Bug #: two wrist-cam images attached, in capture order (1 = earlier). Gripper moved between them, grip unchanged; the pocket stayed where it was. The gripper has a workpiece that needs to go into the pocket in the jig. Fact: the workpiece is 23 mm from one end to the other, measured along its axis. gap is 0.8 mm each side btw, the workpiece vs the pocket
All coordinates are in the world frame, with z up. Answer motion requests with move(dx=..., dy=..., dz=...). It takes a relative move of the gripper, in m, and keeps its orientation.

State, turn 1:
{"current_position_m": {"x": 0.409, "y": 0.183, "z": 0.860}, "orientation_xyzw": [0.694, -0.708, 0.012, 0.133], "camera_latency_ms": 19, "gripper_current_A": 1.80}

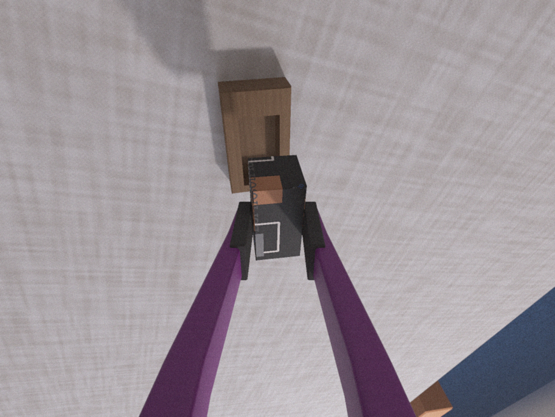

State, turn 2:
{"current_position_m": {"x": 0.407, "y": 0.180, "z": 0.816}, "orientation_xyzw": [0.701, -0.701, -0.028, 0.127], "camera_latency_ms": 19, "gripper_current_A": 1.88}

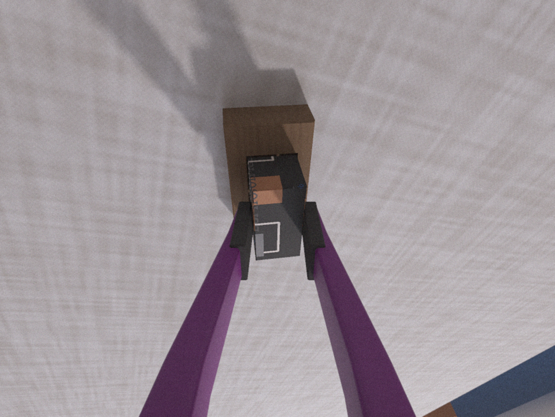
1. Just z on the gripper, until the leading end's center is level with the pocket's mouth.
move(dx=0.000, dy=0.000, dz=0.000)

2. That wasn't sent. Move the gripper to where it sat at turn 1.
move(dx=0.002, dy=0.003, dz=0.044)
